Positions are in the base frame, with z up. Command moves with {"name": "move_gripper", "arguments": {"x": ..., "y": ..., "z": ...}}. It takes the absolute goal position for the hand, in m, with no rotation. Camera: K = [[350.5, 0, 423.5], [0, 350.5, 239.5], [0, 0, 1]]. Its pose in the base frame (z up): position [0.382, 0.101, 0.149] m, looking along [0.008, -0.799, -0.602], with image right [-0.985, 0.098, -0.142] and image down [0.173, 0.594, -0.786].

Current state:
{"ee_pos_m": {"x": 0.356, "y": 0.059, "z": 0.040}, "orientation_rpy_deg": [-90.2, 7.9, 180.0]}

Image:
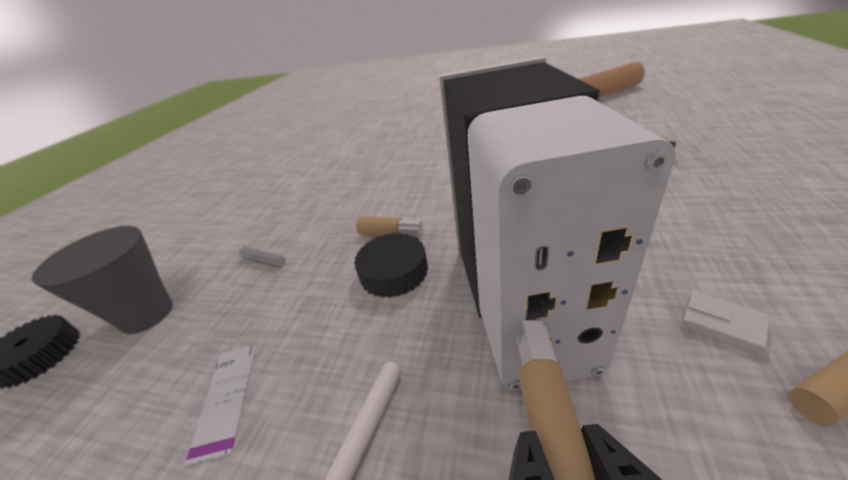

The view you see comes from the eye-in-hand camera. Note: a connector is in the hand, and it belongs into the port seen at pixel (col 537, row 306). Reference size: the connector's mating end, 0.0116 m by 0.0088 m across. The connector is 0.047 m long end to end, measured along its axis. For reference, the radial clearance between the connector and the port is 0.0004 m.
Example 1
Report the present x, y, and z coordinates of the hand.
{"x": 0.356, "y": 0.059, "z": 0.040}

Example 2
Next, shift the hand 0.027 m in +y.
{"name": "move_gripper", "arguments": {"x": 0.356, "y": 0.086, "z": 0.040}}
